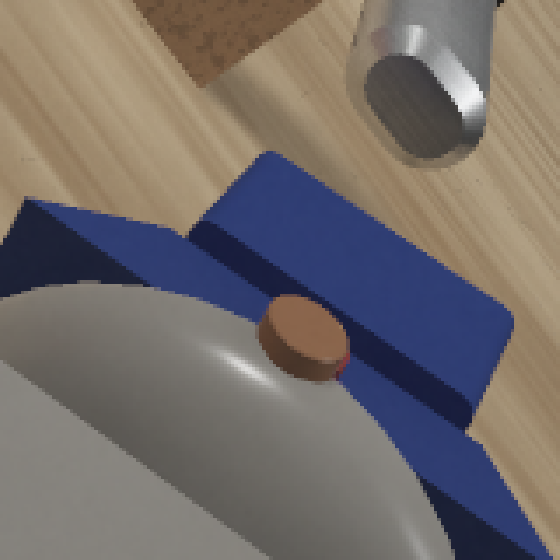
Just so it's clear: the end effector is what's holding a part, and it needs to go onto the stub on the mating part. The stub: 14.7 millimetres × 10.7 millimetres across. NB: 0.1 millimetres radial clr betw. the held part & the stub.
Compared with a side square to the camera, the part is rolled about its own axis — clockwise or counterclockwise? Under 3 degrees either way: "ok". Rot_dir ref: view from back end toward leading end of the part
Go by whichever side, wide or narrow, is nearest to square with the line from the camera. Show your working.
Across its leading end, its midline runs from (212, 241) to (463, 416)
Square to the camera, that would run from (216, 233) to (458, 425)
So it's rolled about 4° counterclockwise
Answer: Counterclockwise
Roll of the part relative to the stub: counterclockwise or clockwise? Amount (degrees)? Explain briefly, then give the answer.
Across its leading end, its midline runs from (212, 241) to (463, 416)
Matched to the stub, that would run from (251, 198) to (421, 460)
So it's rolled about 25° counterclockwise
Answer: Counterclockwise, 25 degrees
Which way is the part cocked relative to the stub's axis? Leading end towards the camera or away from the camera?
Away
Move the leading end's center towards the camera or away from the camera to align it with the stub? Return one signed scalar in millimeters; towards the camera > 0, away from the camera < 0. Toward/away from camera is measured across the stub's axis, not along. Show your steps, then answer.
Leading end at (335, 327), stub at (414, 106)
Gap along the axis ≈ 33.1 mm
Pushed straight on, it lands at (378, 129)
Its miss has a component of 30.6 px away from the camera
Scale that way ≈ 10.5 px/mm
Offset = 30.6 / 10.5 = 2.9 mm
Answer: +2.9
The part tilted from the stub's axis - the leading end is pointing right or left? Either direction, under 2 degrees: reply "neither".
Right
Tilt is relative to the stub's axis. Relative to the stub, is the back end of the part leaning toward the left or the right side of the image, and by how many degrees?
Toward the left side, 12 degrees
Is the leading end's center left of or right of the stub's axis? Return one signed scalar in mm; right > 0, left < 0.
-2.8
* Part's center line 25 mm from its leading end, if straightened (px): (286, 556)
